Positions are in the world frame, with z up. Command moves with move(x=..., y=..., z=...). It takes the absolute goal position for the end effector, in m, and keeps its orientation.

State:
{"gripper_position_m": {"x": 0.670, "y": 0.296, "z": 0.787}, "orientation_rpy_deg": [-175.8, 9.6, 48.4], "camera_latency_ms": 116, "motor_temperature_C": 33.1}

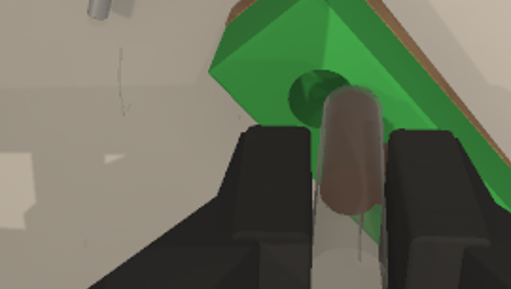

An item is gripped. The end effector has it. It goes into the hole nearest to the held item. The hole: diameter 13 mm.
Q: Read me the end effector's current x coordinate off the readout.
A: 0.670
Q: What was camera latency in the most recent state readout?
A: 116 ms
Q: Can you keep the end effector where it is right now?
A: move(x=0.670, y=0.296, z=0.787)
